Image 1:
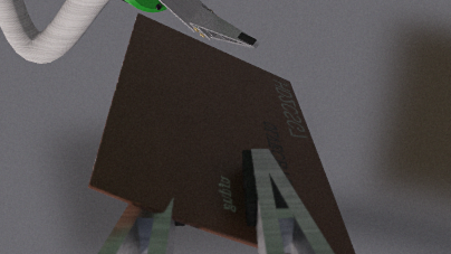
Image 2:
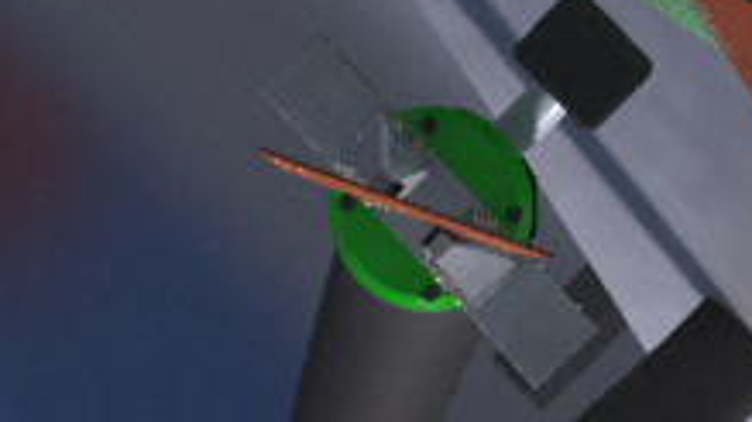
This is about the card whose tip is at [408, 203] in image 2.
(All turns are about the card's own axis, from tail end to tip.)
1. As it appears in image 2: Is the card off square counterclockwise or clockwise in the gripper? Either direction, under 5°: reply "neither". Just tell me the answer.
counterclockwise
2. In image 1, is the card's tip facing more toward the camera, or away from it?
away
